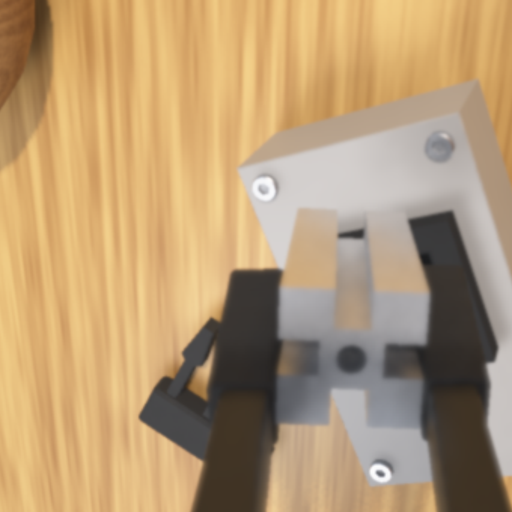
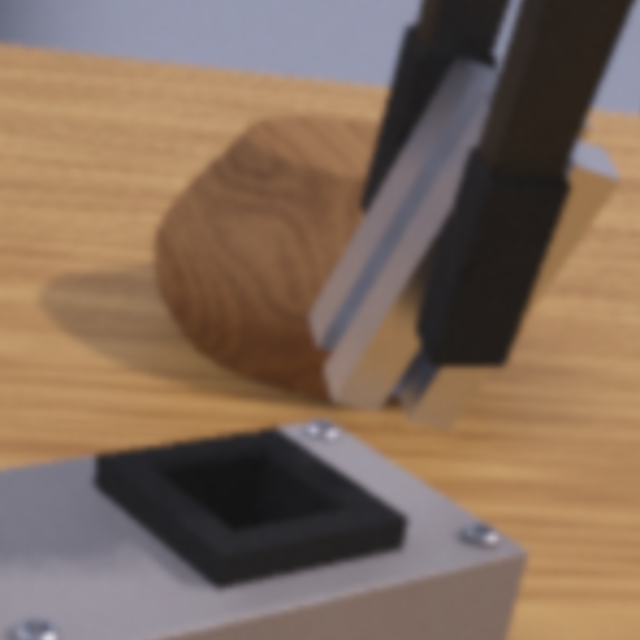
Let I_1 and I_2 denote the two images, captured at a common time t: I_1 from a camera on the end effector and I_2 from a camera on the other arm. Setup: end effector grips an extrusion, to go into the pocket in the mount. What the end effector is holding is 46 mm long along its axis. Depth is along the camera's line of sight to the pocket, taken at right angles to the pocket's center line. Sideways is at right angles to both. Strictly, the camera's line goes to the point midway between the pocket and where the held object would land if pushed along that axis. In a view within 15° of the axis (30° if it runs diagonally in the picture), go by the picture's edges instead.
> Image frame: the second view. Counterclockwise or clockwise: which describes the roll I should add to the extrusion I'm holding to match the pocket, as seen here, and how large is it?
Counterclockwise, 21°.

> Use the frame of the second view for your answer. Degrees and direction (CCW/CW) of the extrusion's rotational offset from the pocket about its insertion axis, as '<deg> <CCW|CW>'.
21 CW

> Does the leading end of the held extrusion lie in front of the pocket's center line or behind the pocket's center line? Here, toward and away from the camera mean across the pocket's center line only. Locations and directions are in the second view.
behind

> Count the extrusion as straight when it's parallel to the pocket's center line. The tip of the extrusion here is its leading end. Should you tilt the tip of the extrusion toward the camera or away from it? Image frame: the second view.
toward

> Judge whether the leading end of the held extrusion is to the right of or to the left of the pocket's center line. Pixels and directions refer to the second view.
right

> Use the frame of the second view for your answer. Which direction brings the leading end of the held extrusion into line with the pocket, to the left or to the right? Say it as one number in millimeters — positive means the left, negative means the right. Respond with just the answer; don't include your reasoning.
+15.8

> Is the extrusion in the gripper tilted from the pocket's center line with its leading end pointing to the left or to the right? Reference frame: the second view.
left

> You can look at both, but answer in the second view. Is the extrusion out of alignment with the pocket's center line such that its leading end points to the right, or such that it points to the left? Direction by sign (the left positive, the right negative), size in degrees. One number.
+18
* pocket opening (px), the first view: (396, 306)
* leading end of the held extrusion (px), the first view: (348, 261)
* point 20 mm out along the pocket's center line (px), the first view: (371, 359)
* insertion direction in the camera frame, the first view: [0.28, -0.42, 0.87]
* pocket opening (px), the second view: (251, 485)
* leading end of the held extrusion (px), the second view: (378, 373)
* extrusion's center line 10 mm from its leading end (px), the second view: (409, 323)
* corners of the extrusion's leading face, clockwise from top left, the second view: (308, 316), (419, 347), (449, 431), (333, 401)
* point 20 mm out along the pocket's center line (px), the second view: (271, 361)
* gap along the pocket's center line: 16.5 mm
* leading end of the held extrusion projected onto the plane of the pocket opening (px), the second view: (359, 471)
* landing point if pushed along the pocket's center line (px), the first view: (372, 223)
